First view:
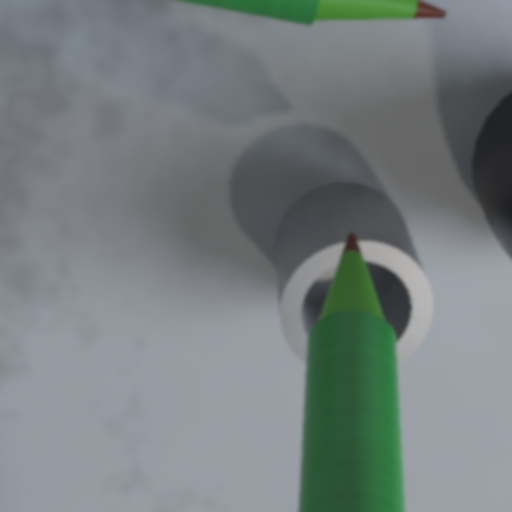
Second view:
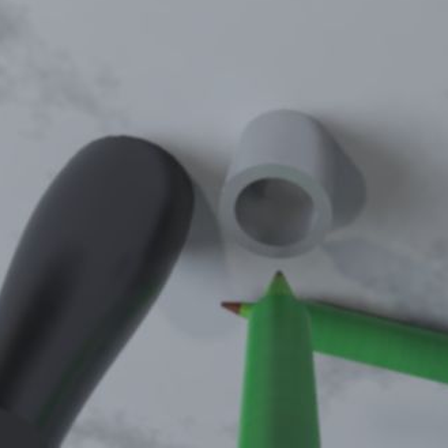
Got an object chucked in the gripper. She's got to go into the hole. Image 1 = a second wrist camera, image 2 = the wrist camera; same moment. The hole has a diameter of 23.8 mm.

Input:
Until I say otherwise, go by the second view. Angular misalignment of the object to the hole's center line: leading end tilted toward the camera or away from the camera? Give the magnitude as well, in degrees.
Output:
away, 16°

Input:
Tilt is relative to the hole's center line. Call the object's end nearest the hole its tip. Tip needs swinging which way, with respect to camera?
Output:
Toward the camera.

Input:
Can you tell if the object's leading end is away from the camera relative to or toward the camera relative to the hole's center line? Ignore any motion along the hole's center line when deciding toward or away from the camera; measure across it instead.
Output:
away

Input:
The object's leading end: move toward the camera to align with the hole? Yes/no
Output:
yes

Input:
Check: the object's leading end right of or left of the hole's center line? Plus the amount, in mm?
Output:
right, 4 mm

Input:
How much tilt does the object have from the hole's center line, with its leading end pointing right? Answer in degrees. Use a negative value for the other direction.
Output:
-4

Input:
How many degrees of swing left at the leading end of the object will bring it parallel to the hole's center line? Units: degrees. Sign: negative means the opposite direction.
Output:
-4
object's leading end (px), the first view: (351, 235)
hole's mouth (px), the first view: (357, 311)
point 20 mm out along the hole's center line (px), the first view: (368, 363)
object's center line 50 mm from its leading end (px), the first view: (351, 441)
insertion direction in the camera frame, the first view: [-0.11, -0.29, 0.95]
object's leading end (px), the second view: (279, 272)
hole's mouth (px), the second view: (275, 212)
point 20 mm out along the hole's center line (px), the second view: (266, 258)
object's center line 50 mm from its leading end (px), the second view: (279, 371)
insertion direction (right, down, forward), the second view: [0.11, -0.39, 0.91]
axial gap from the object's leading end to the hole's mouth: 3 mm
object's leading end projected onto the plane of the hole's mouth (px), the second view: (280, 266)
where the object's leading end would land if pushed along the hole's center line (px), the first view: (350, 229)
